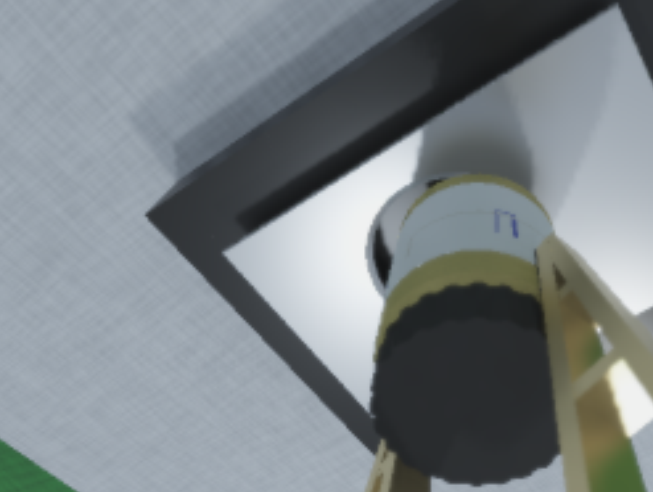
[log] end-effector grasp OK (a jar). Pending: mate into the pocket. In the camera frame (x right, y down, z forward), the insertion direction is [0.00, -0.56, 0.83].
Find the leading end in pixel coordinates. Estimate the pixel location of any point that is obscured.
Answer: x=477, y=246

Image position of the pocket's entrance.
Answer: x=455, y=259

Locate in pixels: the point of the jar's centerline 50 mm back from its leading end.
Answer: x=477, y=357

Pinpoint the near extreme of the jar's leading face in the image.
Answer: x=479, y=179

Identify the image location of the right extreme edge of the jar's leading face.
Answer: x=547, y=248

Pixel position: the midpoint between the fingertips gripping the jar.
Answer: x=481, y=327

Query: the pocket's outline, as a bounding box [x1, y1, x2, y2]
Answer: [372, 180, 537, 327]

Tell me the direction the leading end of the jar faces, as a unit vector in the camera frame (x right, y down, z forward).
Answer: [0.00, -0.55, 0.83]

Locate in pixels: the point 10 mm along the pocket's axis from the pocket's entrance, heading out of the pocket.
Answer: x=454, y=276

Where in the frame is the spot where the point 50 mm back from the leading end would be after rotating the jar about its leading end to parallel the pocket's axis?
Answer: x=477, y=360

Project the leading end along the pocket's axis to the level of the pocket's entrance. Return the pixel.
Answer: x=477, y=223

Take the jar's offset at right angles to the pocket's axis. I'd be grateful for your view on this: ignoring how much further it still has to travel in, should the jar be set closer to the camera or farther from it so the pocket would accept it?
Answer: farther

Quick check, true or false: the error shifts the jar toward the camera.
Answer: True

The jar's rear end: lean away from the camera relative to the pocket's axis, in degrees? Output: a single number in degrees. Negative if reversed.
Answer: -1

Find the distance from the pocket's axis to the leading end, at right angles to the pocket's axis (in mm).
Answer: 12.7 mm

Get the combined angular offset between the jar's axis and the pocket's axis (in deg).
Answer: 1°
